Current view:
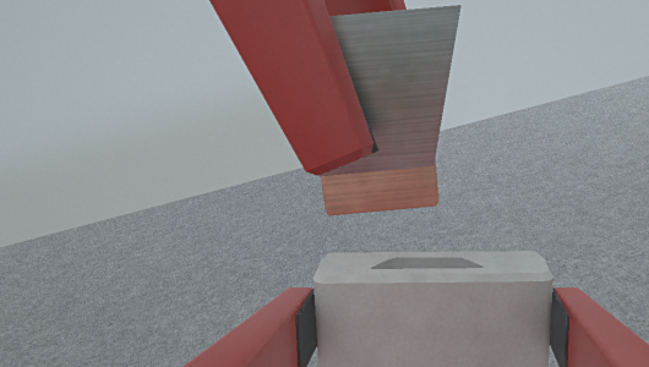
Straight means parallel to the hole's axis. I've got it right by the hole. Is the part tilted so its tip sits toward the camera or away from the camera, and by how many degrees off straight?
Tip toward the camera, 2°

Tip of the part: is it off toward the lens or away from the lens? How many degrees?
Toward the lens, 2°

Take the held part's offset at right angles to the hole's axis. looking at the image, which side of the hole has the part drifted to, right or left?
left

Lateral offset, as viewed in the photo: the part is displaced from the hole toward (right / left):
Left

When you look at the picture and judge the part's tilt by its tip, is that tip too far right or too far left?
The tip is too far right.

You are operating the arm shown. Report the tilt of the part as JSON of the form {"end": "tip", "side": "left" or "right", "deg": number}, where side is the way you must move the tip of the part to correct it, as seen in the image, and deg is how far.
{"end": "tip", "side": "left", "deg": 5}

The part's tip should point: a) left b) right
a
